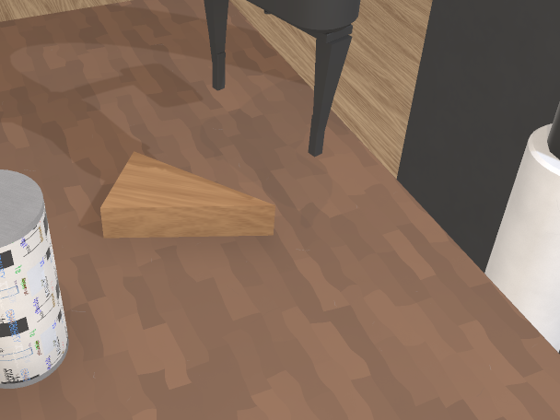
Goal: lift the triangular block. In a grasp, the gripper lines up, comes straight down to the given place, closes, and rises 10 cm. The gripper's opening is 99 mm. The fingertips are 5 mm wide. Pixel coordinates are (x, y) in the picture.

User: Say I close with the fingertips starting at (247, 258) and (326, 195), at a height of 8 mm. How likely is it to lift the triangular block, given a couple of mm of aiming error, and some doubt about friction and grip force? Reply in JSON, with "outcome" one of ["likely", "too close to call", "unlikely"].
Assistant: {"outcome": "unlikely"}
